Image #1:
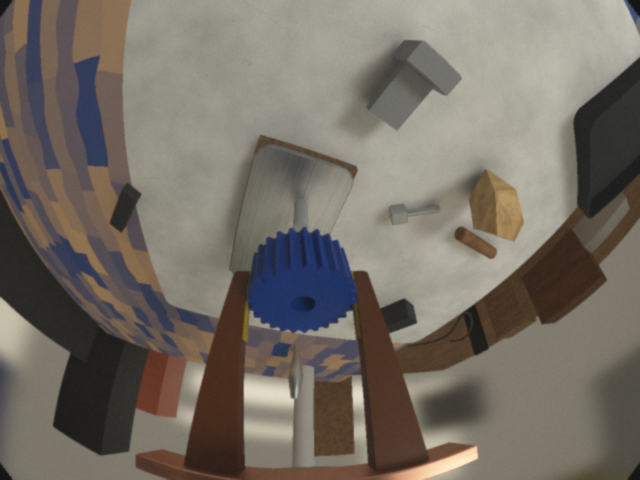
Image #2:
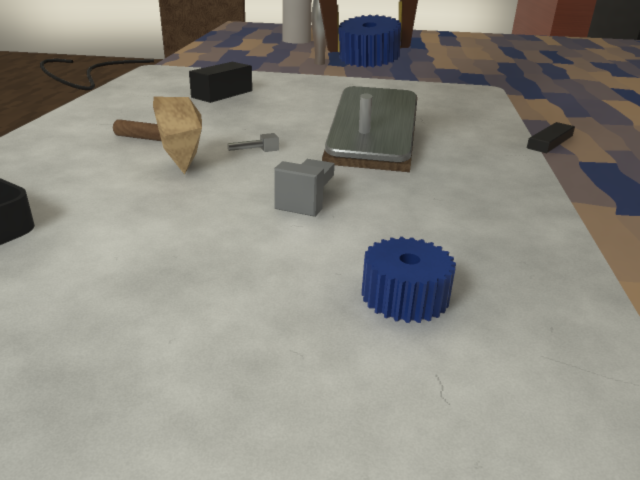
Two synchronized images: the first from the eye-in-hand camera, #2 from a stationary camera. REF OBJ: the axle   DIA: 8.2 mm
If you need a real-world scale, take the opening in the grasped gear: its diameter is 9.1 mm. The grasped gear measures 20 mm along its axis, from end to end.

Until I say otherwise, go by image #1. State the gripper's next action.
Tilt the grasped gear's rear end 3° left, pivoting on its leading end. Move the grasped gear 0.1 cm farther from the camera. Then slide it straight on.

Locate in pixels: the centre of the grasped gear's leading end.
(299, 266)

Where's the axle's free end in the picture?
(300, 229)

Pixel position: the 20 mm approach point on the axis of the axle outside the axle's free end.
(300, 254)

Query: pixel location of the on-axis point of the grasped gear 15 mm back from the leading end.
(302, 294)

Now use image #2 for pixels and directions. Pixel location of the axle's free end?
(366, 96)

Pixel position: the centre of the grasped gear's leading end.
(369, 55)

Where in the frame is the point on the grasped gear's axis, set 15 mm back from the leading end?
(369, 32)

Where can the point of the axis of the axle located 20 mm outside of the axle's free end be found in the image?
(367, 68)

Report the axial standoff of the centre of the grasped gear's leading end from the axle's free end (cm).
2.9 cm

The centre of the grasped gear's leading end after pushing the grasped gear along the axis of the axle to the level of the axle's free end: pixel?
(367, 96)

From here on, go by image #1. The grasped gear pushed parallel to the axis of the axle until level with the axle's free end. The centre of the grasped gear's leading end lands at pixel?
(299, 228)
